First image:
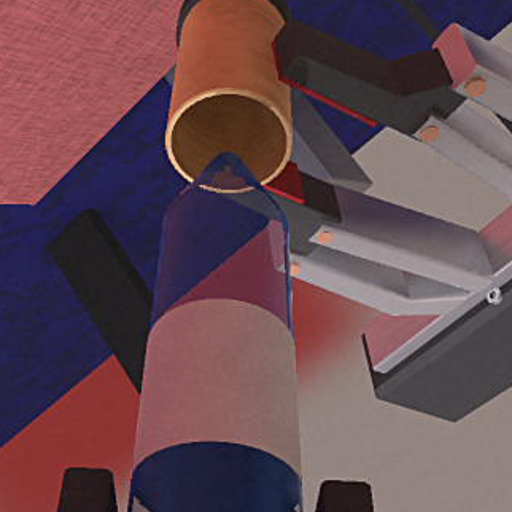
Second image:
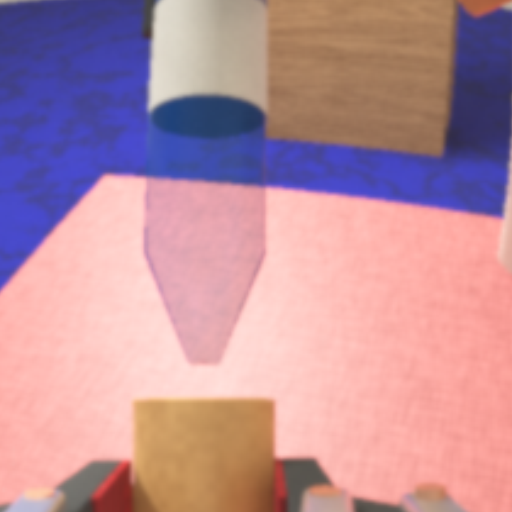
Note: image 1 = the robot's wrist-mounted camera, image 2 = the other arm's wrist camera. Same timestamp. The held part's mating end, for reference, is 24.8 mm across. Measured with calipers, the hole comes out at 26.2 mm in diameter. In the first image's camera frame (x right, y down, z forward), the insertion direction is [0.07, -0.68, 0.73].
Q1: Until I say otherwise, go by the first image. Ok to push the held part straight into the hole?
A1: Yes. It's lined up and straight, so push it straight in.

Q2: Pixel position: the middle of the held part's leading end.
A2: (227, 163)

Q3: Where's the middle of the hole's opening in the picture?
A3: (228, 144)

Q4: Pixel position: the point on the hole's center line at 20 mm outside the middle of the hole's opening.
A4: (225, 201)

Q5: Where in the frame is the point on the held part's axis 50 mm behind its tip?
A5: (221, 339)

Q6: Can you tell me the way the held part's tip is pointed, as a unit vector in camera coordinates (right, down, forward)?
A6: [0.06, -0.68, 0.73]

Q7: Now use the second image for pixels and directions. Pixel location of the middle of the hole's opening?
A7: (204, 398)

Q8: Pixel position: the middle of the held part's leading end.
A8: (203, 363)

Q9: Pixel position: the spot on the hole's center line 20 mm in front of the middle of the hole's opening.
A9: (204, 299)

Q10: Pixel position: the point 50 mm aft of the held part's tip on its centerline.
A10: (207, 127)

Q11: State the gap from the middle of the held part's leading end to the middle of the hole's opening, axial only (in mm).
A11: 7.0 mm

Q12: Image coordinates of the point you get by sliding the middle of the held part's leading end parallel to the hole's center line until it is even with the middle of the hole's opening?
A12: (203, 398)

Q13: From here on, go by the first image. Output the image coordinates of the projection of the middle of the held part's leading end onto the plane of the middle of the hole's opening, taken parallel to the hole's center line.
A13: (228, 144)
